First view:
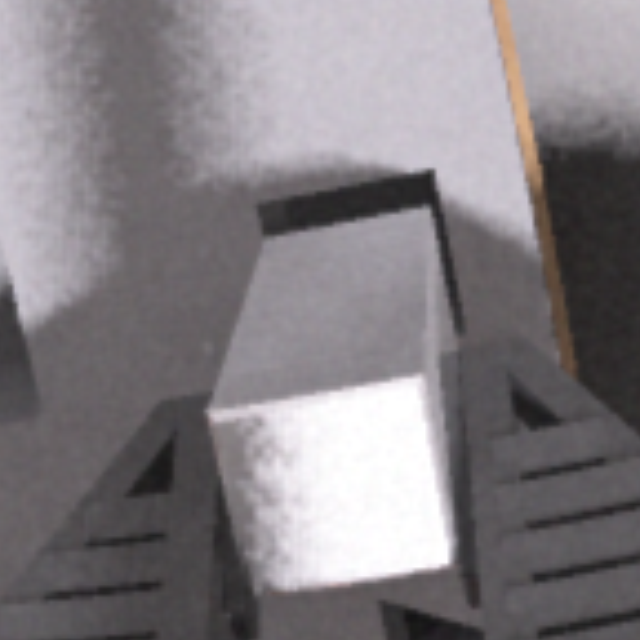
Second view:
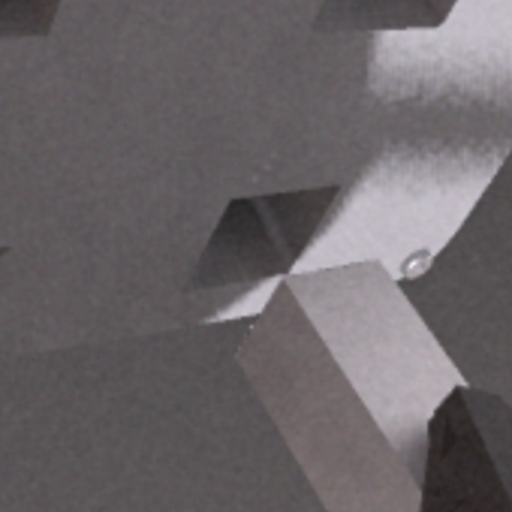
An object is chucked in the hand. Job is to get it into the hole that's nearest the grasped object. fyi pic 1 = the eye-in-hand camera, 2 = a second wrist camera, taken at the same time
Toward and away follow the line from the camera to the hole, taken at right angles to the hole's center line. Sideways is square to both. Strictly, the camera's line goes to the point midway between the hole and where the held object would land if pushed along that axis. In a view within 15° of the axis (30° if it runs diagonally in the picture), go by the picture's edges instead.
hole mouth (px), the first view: (362, 270)
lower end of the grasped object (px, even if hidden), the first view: (363, 297)
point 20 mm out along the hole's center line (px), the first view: (351, 344)
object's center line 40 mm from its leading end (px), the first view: (335, 486)
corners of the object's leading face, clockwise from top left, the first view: (273, 241), (424, 211), (452, 352), (303, 379)
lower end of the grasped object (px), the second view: (304, 304)
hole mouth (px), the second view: (261, 239)
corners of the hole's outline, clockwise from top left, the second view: (230, 199), (342, 184), (288, 274), (180, 292)
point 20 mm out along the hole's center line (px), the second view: (341, 362)
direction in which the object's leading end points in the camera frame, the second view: [-0.42, -0.61, 0.67]
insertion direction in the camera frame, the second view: [-0.42, -0.61, 0.67]
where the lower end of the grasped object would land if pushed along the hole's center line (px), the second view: (264, 242)
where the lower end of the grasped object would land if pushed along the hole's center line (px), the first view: (368, 261)

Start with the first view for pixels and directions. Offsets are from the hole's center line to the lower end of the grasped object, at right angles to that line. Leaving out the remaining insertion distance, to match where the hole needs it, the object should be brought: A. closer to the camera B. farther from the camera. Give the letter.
B

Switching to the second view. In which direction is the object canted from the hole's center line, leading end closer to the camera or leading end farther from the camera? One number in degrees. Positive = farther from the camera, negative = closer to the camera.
0
